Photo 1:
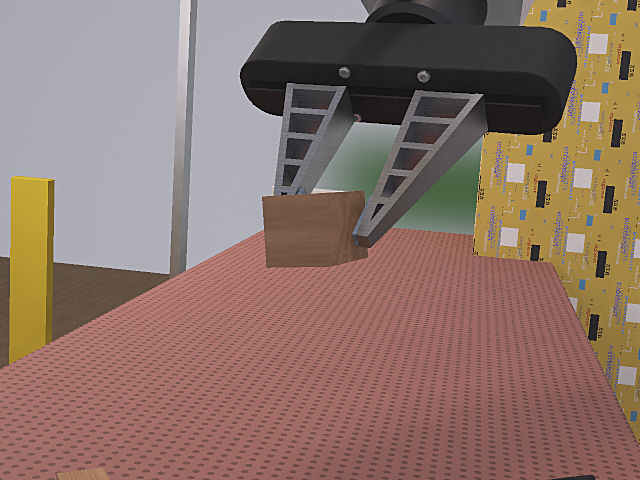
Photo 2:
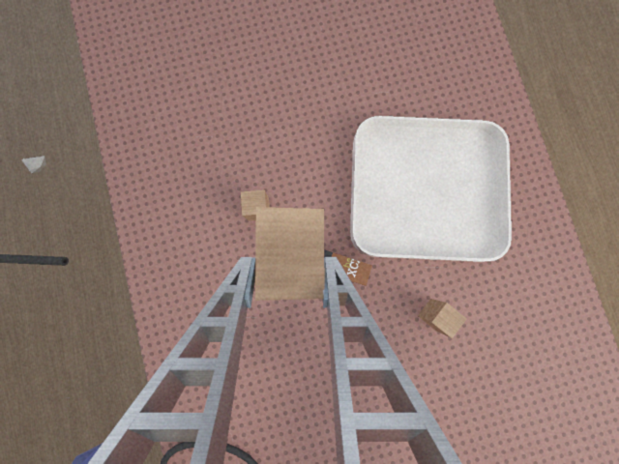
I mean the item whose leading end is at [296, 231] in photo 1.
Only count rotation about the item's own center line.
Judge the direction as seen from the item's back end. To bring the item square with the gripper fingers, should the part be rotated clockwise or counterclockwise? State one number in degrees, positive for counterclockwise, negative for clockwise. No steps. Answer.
9
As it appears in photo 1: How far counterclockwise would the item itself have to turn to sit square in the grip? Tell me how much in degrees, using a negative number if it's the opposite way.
-9
